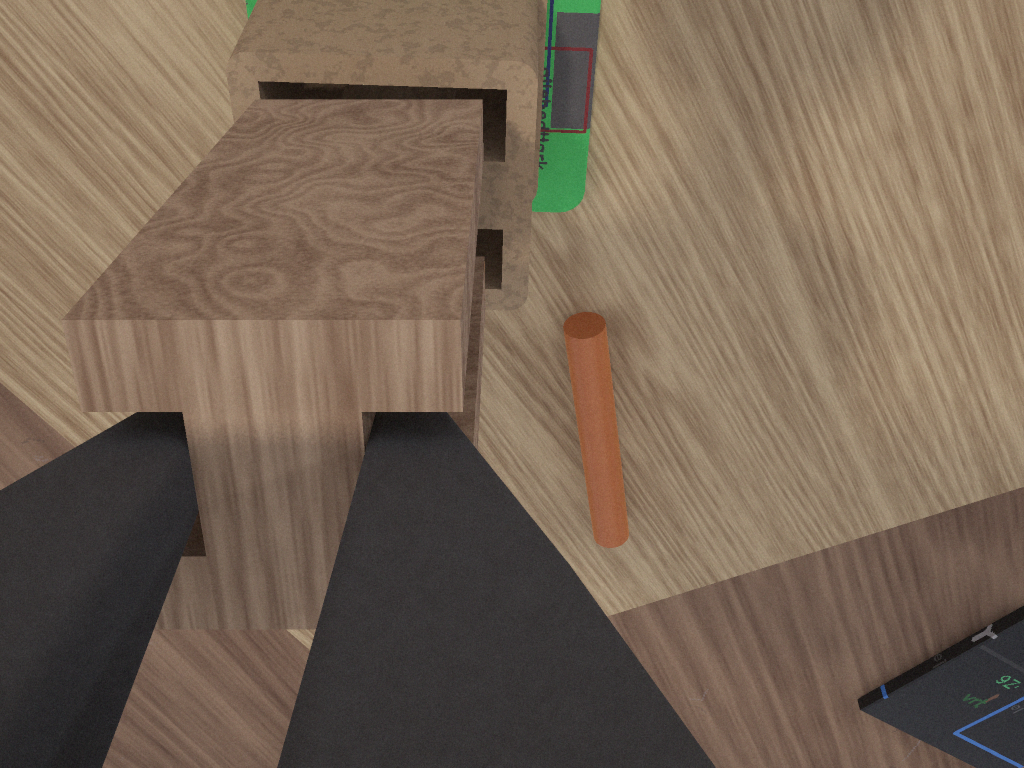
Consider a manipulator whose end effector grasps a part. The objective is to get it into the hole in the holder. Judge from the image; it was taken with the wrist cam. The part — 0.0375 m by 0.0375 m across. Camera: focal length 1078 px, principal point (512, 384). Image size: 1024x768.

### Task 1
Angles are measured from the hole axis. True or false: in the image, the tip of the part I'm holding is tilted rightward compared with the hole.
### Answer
True
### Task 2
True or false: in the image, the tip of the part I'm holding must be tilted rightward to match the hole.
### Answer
False
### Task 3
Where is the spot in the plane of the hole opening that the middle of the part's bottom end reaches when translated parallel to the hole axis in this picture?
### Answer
(379, 189)
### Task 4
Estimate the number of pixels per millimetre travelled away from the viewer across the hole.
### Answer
4.8
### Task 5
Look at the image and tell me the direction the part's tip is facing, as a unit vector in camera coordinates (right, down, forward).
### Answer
[0.00, -0.47, 0.88]
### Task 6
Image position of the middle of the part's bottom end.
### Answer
(375, 208)
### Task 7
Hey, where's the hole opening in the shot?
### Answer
(388, 192)
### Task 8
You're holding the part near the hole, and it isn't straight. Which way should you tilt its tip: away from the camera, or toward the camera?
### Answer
toward
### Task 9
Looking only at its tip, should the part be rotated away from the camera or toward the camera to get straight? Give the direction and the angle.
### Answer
Toward the camera, 14°
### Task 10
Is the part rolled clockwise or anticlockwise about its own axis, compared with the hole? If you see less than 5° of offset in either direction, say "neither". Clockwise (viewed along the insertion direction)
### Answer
neither
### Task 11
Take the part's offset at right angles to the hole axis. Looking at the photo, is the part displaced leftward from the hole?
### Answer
Yes
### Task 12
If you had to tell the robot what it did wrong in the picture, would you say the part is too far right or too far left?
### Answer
I'd say it's too far left.
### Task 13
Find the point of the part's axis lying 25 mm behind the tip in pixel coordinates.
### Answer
(357, 262)
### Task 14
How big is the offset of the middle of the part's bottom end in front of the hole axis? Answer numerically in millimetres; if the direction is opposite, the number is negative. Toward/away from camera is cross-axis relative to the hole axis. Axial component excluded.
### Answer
0.3
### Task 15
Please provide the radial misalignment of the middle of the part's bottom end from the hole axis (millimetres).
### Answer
1.7
